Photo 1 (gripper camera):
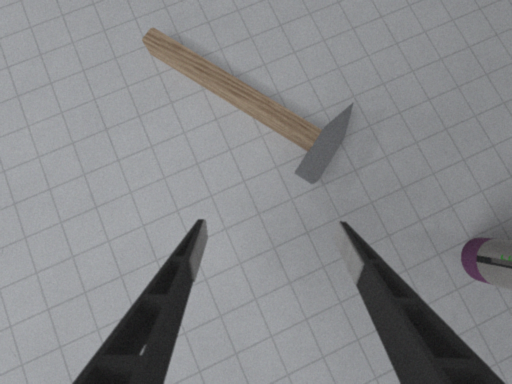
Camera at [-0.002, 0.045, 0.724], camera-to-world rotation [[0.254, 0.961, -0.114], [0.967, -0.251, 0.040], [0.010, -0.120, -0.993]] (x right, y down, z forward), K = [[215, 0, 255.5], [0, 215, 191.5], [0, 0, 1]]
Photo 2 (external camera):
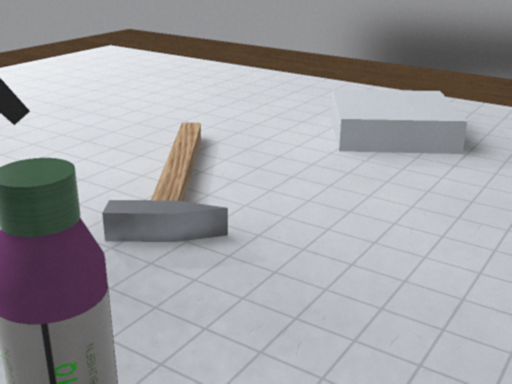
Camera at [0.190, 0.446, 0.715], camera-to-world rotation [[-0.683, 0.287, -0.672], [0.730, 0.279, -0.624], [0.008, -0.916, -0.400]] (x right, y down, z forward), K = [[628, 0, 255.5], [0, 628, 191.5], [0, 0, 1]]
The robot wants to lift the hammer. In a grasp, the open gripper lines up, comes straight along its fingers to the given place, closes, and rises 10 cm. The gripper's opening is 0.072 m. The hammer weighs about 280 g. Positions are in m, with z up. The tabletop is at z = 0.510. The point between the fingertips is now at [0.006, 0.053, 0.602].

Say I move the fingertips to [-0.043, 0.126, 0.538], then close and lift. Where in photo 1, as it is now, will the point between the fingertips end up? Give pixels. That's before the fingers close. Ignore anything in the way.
[329, 151]

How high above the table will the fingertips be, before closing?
0.028 m

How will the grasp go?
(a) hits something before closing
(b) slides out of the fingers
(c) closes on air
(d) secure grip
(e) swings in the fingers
c

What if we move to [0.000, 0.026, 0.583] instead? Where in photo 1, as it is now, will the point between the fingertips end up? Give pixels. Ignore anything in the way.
[226, 228]

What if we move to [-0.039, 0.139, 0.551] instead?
[351, 146]
